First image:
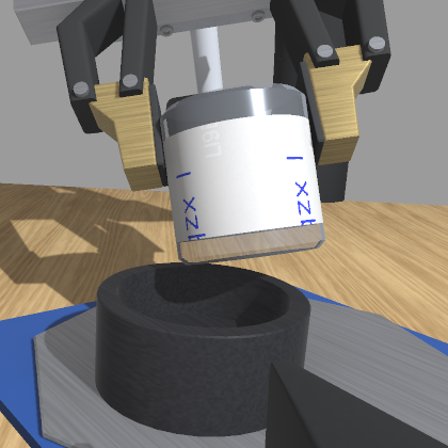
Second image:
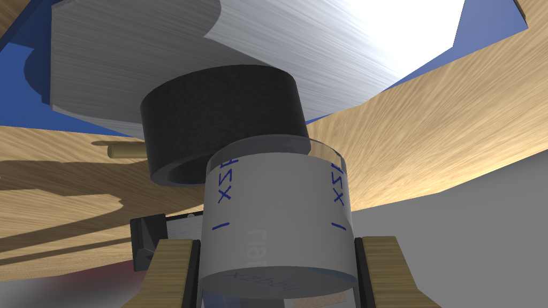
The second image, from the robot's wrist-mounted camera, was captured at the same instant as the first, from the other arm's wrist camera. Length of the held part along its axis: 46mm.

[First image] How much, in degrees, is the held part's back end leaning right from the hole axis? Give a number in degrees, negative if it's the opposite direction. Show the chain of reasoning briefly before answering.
Leading end at (251, 256)
30 mm back along its center line: (237, 156)
If it were straight, that would be at (260, 155)
The difference has a component of 22.0 px left
At about 3.45 px/mm, that's 22.0 / 3.45 = 6.4 mm
Its back end leans asin(6.4 / 30) = 12° that way, so its leading end points right
Answer: -12
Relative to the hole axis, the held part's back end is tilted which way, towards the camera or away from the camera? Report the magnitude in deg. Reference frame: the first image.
away, 14 deg
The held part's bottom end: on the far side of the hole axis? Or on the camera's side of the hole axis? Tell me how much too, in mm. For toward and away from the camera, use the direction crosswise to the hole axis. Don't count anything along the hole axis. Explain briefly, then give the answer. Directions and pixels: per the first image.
The first image: leading end at (251, 256), hole at (203, 292)
The second image: leading end at (276, 166), hole at (233, 166)
Let g be the gap along the axis, d the offset away from the first image's camera, and s the offset to the right in the first image
s ≈ 12.8 mm
In the first image it looks 12.0 mm out along the axis: 0.94 g + 0.33 d - 0.01 s = 12.0
In the second image it looks 2.5 mm out along the axis: 0.98 g - 0.22 d + 0.01 s = 2.5
Solving: g = 6.5 mm, d = 18.2 mm
Answer: far side, 18.2 mm
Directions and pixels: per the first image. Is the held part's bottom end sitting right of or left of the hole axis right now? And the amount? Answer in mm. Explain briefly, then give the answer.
Leading end at (251, 256), hole at (203, 292)
Gap along the axis ≈ 6.5 mm
Pushed straight in, it lands at (249, 276)
Its miss has a component of 45.0 px right
Scale that way ≈ 3.51 px/mm
Offset = 45.0 / 3.51 = 12.8 mm
Answer: right, 12.8 mm
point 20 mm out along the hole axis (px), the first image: (208, 221)
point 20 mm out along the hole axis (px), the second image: (243, 221)
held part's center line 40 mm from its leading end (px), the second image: (278, 297)
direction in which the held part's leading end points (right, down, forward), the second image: [-0.01, -0.88, 0.48]
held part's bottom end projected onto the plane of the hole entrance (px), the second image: (272, 147)
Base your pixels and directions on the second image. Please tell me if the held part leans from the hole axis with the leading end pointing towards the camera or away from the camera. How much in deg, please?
away, 15 deg
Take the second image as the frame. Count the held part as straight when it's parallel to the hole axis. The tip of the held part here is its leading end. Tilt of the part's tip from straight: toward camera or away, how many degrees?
Away, 15°
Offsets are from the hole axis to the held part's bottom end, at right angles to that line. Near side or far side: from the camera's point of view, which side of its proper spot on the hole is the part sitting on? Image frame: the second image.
Near side
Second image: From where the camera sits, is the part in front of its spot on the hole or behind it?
in front
